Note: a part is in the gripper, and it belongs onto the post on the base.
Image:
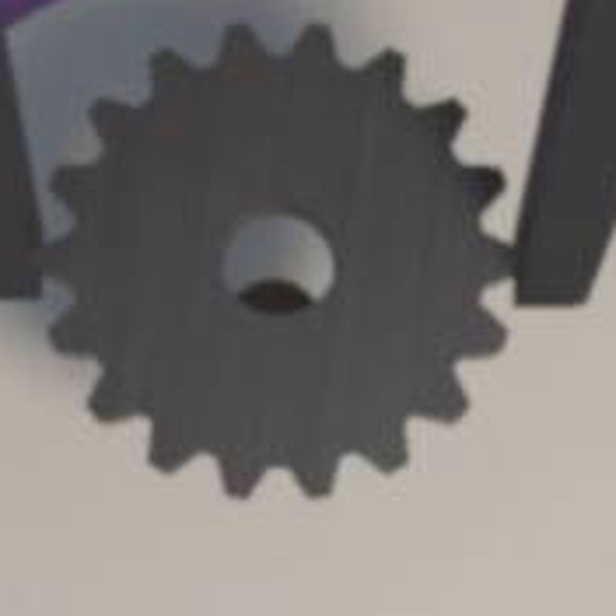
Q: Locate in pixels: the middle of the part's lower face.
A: (277, 270)
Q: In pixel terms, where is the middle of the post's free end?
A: (274, 328)
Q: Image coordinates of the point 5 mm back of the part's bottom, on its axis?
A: (278, 262)
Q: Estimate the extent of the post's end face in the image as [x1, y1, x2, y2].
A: [223, 278, 324, 379]
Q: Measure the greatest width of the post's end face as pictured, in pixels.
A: 101 px
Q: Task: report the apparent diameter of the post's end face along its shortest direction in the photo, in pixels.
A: 100 px
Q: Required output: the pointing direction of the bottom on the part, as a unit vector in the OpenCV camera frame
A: [-0.01, 0.11, 0.99]
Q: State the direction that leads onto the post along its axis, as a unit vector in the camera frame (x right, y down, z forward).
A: [-0.05, 0.11, 0.99]
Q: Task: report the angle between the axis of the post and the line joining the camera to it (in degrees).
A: 5.7°
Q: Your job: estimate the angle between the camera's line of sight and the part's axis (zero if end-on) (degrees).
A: 6.1°
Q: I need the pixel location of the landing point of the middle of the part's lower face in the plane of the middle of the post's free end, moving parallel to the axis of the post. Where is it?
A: (276, 273)
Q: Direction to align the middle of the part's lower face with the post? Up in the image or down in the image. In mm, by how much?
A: Down, 4.0 mm
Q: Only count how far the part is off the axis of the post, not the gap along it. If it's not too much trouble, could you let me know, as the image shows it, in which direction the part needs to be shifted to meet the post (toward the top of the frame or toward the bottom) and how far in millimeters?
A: Toward the bottom of the frame, 4.0 mm
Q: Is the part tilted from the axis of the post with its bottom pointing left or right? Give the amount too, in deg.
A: Right, 2.6°
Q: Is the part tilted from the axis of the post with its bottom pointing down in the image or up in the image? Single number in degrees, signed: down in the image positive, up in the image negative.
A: -0.4
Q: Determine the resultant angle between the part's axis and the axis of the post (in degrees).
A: 2.6°
